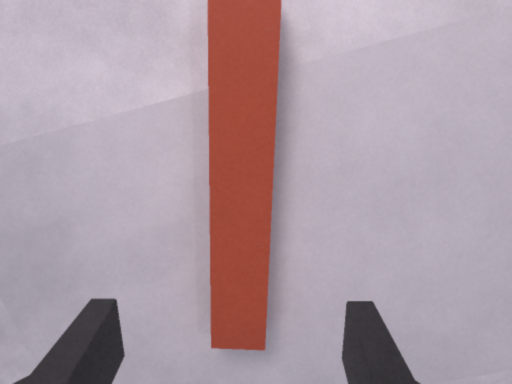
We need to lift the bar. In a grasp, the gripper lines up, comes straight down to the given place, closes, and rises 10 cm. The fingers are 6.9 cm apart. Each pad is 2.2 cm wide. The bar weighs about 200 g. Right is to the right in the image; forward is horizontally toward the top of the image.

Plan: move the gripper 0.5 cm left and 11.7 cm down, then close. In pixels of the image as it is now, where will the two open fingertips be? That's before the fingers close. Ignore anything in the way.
(180, 197) and (298, 197)

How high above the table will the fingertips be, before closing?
3.4 cm

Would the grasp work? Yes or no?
No

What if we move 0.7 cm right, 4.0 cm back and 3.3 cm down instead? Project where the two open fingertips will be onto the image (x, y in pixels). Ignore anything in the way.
(175, 356) and (340, 358)
